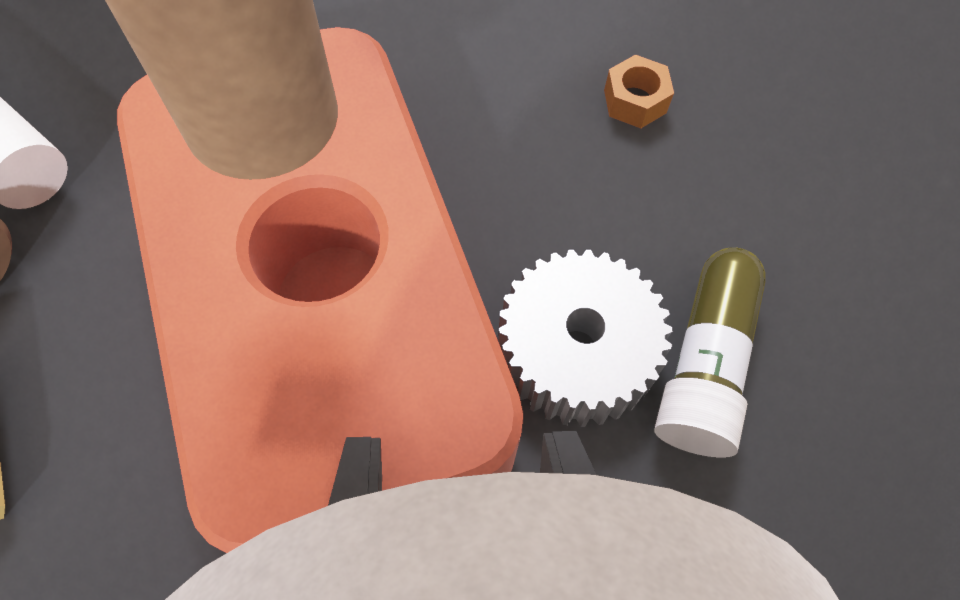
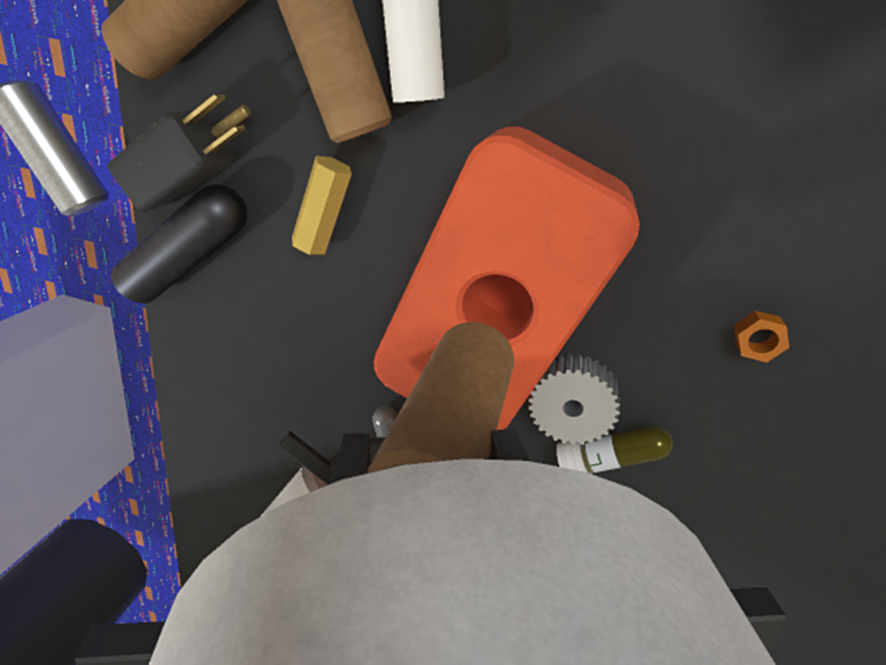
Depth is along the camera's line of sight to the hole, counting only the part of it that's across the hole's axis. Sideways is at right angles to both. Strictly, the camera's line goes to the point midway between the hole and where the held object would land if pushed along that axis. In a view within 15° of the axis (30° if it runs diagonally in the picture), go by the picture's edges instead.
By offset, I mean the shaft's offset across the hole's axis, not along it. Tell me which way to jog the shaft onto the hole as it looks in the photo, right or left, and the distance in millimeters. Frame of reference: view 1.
Right, 0.7 millimeters
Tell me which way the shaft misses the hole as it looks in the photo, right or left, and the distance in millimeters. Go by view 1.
Left, 0.7 millimeters
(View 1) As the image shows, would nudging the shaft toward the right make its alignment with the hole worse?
No
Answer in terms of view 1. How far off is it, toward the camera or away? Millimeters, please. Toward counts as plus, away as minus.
-0.7 mm
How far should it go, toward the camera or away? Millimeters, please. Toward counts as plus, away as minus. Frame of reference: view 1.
+0.7 mm
